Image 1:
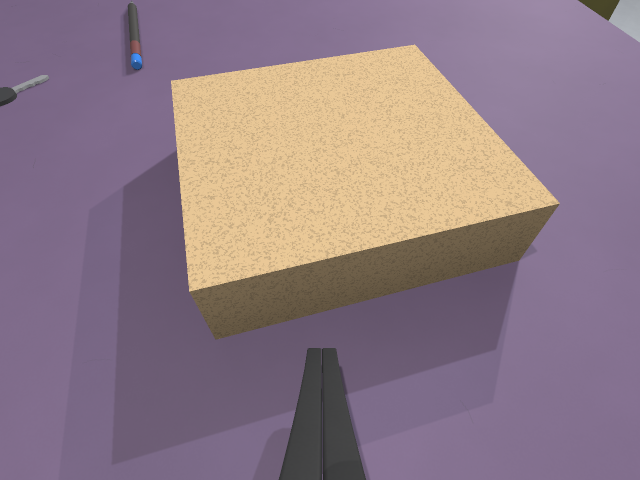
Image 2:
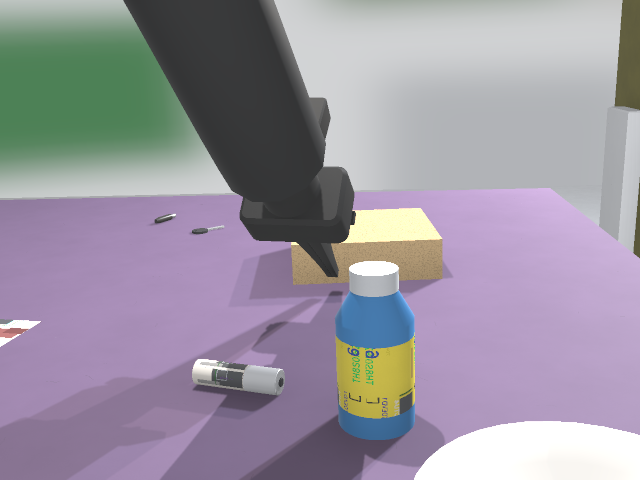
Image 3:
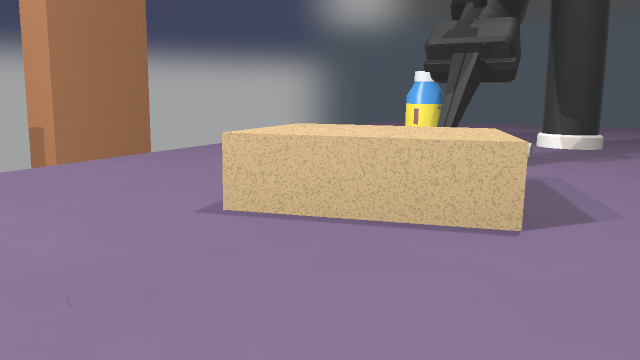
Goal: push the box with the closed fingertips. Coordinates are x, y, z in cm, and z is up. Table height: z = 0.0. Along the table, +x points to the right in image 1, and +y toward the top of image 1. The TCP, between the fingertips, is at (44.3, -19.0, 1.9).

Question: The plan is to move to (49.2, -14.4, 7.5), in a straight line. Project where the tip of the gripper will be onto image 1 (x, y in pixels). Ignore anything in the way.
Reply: (463, 163)

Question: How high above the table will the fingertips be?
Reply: 7.5 cm

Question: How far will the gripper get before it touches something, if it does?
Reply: All the way
